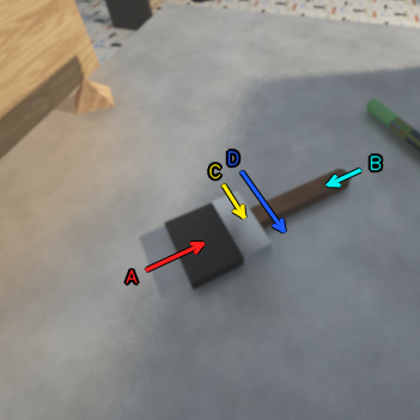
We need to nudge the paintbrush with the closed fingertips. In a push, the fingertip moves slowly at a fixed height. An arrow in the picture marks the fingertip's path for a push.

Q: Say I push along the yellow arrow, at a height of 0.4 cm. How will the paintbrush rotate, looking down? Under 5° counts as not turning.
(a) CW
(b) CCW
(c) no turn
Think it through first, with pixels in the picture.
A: The push goes from [223, 185] to [243, 216].
In the picture, it goes mostly down.
The center of mass is at [248, 222].
The push's line passes through the center of mass.
Pushing down, through the center of mass, slides it with almost no turn.
Answer: c
